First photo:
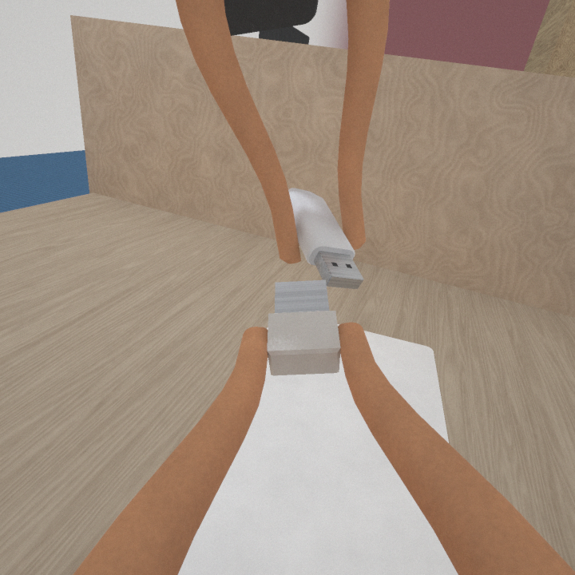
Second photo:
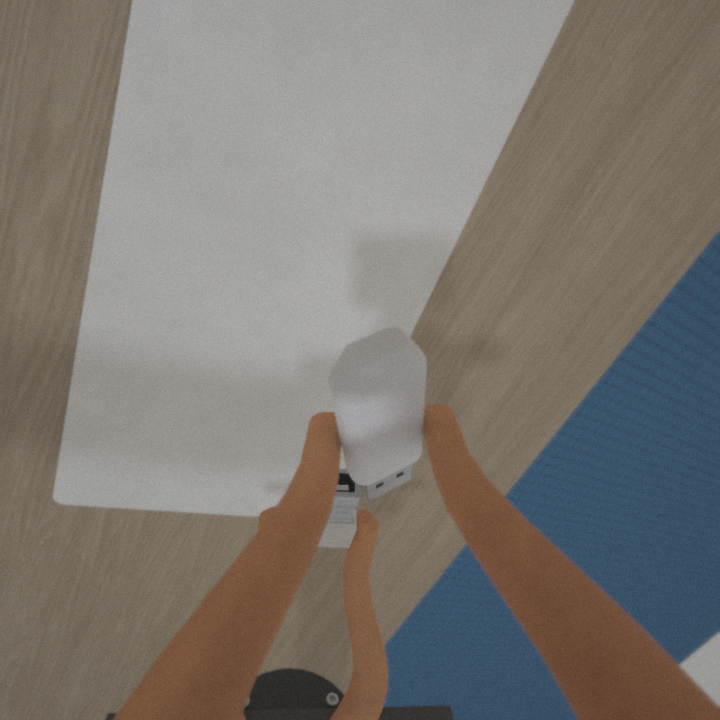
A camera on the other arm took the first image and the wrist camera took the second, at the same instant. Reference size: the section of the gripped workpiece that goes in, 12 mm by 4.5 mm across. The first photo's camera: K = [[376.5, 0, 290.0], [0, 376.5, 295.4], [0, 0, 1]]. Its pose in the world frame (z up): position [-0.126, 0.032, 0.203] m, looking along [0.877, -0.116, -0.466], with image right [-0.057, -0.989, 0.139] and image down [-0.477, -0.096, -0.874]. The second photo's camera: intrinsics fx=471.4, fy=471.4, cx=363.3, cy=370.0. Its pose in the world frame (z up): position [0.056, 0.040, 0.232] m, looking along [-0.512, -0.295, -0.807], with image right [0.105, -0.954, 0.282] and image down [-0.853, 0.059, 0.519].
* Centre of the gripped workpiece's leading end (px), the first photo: [345, 283]
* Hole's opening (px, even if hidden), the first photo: [300, 290]
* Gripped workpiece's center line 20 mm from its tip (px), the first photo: [323, 242]
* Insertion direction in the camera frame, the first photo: [0.01, 0.71, -0.71]
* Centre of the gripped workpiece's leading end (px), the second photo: [385, 482]
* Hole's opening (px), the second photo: [329, 481]
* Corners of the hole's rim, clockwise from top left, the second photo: [303, 470], [354, 473], [355, 492], [302, 489]
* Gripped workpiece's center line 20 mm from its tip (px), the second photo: [382, 440]
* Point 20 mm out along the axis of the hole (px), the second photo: [341, 433]
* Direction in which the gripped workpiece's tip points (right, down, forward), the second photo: [0.07, 0.63, 0.78]
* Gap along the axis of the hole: 1.7 mm
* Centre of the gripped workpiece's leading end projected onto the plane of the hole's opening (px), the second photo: [384, 486]
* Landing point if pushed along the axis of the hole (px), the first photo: [345, 287]

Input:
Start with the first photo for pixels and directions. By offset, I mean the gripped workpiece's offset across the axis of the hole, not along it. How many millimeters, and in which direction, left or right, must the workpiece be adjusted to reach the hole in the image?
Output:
13.5 mm, left

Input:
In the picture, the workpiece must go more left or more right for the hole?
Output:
More left

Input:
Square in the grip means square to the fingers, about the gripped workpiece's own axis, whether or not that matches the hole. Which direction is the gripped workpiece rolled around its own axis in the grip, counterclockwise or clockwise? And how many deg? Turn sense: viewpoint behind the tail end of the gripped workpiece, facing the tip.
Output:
Counterclockwise, 25 deg

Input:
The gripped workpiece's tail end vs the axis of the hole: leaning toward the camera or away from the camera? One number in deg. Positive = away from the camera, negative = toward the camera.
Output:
-5

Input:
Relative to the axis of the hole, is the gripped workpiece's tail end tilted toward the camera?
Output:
Yes

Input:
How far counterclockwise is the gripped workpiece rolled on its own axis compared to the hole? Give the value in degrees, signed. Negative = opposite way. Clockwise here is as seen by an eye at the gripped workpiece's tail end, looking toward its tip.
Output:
25

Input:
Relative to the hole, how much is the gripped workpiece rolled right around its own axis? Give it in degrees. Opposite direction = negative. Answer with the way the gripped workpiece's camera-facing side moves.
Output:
25

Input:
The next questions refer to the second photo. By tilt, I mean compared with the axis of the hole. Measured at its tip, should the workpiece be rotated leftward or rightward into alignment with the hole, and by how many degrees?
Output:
Leftward, 13°

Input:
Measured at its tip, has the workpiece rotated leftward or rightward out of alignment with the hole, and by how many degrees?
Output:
Rightward, 13°
